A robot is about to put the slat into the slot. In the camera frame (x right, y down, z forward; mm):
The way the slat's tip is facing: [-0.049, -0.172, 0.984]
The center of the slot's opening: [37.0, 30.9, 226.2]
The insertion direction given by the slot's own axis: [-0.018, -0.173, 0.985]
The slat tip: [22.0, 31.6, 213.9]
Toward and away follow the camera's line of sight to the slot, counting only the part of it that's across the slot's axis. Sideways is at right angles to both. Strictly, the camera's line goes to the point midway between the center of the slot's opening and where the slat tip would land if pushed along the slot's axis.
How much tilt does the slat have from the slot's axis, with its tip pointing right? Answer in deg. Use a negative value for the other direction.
-2

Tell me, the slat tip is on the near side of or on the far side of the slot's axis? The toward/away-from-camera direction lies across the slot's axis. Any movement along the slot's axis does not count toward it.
Near side

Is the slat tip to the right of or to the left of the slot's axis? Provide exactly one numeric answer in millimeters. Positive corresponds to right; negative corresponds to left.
-13.0
